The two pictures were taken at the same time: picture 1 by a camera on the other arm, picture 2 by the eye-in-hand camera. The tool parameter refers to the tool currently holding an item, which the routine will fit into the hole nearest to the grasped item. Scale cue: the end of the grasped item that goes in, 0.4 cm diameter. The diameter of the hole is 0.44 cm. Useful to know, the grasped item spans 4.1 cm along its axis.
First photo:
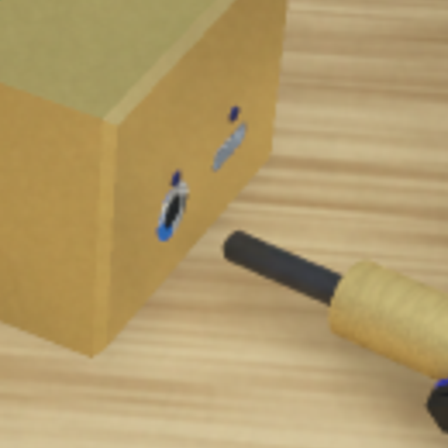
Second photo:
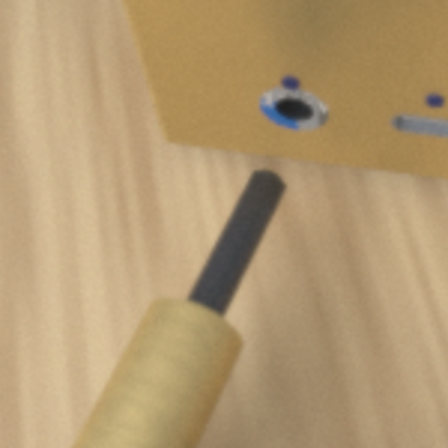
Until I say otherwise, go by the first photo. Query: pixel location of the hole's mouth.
(172, 211)
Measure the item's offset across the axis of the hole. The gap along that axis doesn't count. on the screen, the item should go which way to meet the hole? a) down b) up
b
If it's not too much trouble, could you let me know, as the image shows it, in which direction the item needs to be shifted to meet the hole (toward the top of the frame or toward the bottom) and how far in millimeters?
Toward the top of the frame, 1.3 mm
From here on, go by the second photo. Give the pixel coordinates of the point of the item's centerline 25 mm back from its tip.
(161, 395)
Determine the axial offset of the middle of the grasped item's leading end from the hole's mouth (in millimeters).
8.4 mm
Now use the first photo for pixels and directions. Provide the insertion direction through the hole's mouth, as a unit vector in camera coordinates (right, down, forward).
[-0.85, -0.39, 0.35]
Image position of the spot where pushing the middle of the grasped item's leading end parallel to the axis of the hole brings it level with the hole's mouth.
(168, 221)
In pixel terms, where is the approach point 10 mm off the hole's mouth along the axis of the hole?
(245, 238)
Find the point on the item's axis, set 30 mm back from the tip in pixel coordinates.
(437, 335)
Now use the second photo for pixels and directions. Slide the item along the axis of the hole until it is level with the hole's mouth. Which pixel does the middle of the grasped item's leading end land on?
(287, 113)
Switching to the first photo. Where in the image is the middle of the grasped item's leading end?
(229, 243)
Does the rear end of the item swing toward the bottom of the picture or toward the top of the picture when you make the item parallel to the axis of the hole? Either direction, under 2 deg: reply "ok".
Up
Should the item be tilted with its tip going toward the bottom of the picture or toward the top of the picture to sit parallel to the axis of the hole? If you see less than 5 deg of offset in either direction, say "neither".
neither
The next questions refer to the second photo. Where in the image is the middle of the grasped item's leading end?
(270, 178)
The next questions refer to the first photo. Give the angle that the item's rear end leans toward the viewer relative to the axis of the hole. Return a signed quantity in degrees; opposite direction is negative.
10.6
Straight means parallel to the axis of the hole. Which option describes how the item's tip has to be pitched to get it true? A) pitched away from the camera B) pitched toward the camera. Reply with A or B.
B
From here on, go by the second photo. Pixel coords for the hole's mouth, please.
(294, 109)
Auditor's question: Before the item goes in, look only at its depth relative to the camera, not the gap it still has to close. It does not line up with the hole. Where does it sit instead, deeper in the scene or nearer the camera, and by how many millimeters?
Deeper in the scene, 1.1 mm
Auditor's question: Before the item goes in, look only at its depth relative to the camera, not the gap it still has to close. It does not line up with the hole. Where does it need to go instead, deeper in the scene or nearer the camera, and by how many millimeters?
Nearer the camera, 1.1 mm
